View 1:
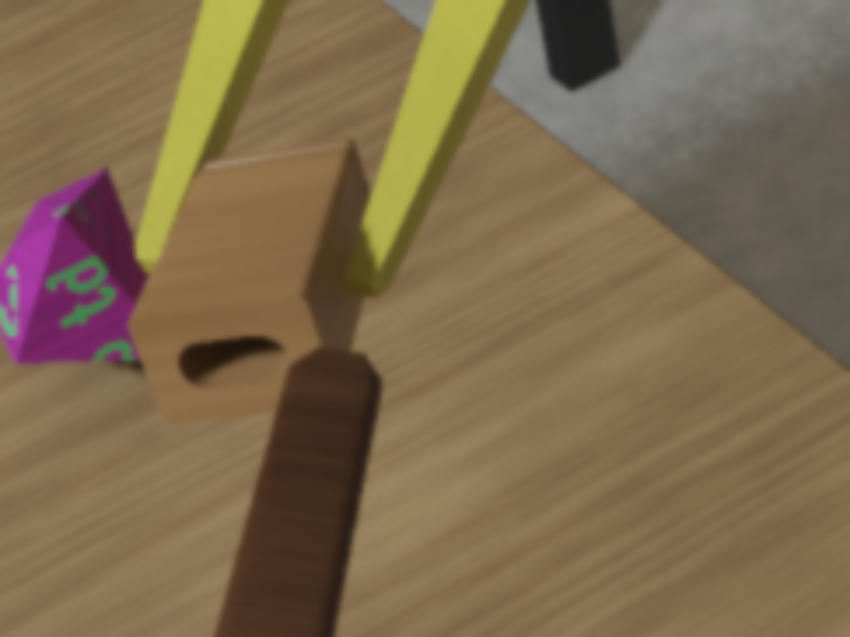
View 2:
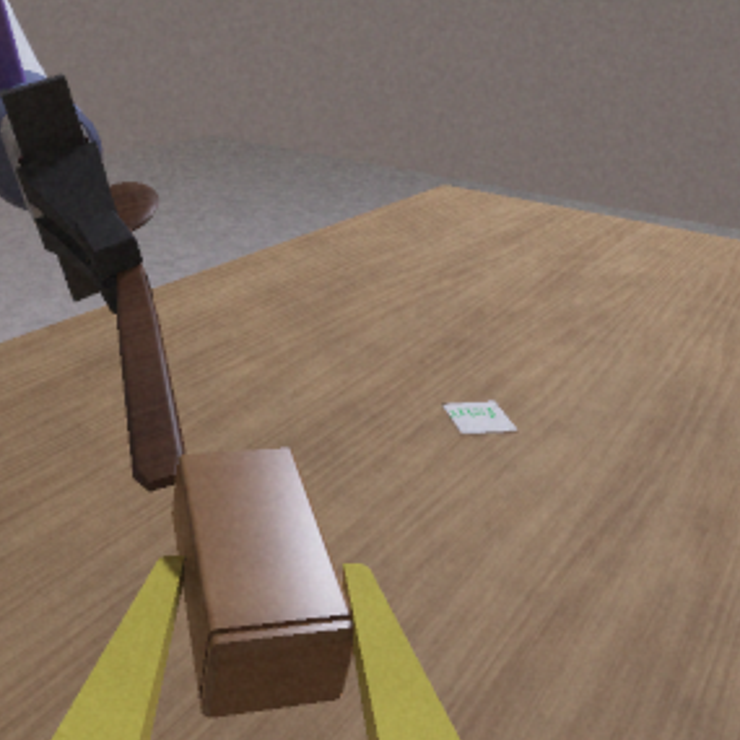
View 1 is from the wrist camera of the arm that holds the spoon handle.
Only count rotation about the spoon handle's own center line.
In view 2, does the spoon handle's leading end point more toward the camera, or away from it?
toward
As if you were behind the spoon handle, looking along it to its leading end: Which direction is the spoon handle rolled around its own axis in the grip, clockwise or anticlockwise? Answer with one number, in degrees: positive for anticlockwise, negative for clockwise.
0
